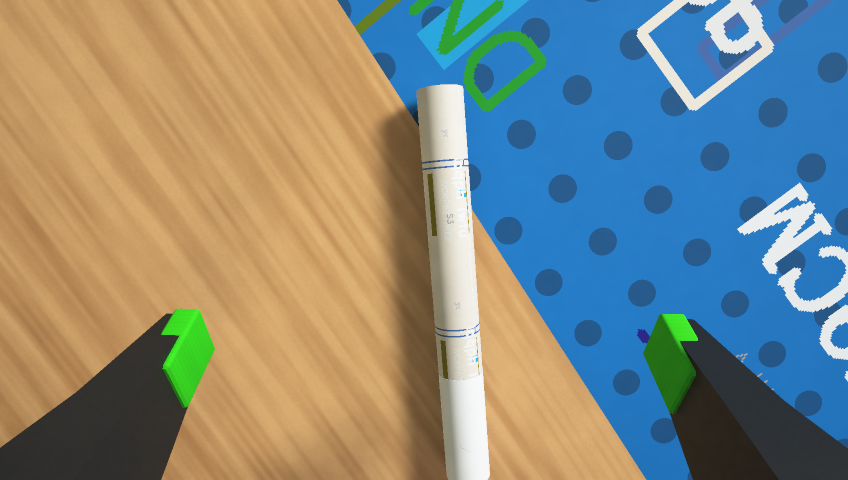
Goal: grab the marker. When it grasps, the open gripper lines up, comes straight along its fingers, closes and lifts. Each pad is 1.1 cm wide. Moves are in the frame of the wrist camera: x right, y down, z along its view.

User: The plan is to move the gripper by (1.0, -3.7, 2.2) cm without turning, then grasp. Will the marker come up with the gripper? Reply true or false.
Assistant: false

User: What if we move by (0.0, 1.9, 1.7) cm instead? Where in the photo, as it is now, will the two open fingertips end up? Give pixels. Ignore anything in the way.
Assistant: (239, 387) and (620, 391)

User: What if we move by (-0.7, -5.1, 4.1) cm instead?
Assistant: (245, 143) and (565, 145)

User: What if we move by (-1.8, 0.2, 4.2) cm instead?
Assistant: (212, 310) and (531, 313)

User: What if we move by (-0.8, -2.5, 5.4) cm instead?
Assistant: (257, 226) and (552, 228)
